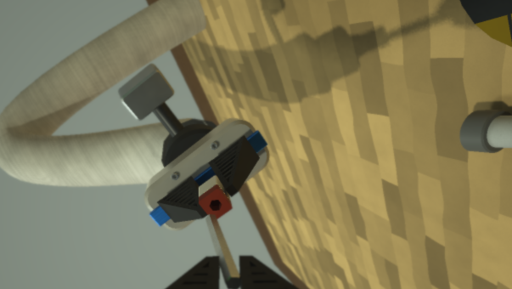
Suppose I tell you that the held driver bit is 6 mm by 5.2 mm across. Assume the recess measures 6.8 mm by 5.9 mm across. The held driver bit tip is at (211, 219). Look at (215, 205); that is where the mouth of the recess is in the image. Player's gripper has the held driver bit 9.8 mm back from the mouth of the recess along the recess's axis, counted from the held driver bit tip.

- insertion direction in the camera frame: [-0.04, -0.37, 0.93]

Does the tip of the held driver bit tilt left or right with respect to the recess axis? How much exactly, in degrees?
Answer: left, 5.2°
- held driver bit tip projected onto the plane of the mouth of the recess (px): (210, 212)
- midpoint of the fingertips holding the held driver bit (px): (229, 262)
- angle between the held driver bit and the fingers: 10.4°
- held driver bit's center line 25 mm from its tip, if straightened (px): (213, 241)

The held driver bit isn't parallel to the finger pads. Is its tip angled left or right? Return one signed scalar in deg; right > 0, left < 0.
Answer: -8.8

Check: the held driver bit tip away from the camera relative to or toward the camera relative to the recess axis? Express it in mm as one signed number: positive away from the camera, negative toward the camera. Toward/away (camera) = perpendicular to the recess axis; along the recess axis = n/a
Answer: 3.4

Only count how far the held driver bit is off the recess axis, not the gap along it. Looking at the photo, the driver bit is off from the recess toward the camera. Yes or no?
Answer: No

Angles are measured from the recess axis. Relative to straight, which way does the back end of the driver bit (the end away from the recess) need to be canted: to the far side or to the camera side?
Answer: Far side
